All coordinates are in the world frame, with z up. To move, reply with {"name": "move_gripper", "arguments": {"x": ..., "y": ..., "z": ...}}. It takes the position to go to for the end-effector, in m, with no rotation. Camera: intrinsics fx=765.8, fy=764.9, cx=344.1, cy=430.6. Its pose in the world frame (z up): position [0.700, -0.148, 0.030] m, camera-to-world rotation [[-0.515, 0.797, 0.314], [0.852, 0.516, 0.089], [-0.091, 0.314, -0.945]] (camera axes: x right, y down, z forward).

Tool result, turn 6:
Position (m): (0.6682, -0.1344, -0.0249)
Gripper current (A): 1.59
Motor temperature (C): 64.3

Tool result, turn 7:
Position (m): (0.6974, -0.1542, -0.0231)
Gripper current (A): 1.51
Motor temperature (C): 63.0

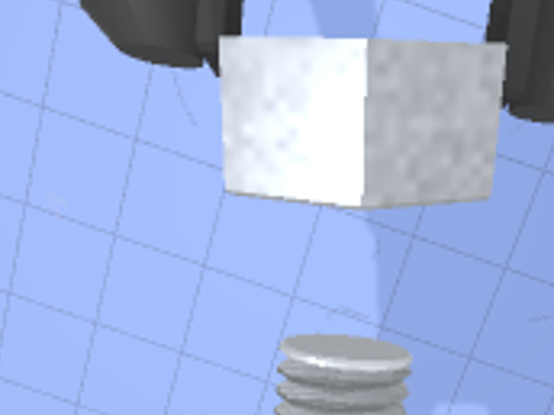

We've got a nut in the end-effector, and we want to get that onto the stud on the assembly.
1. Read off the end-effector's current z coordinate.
-0.0231 m

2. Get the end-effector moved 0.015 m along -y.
{"name": "move_gripper", "arguments": {"x": 0.6974, "y": -0.1692, "z": -0.0231}}

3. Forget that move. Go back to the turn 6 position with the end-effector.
{"name": "move_gripper", "arguments": {"x": 0.6682, "y": -0.1344, "z": -0.0249}}

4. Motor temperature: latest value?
63.0 C
